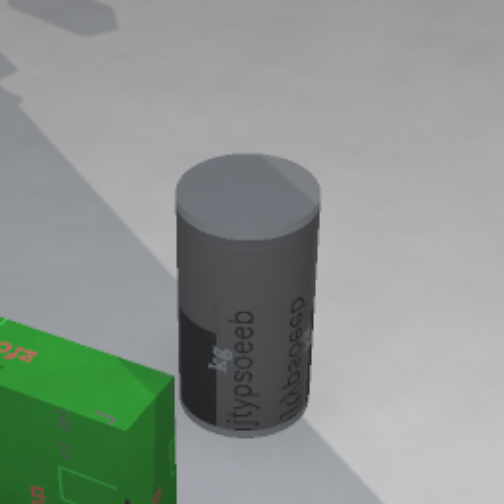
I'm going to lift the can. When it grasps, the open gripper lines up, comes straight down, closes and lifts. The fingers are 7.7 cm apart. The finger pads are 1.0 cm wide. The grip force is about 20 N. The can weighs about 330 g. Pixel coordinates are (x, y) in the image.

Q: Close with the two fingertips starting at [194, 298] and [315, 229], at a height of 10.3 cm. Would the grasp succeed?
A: No.
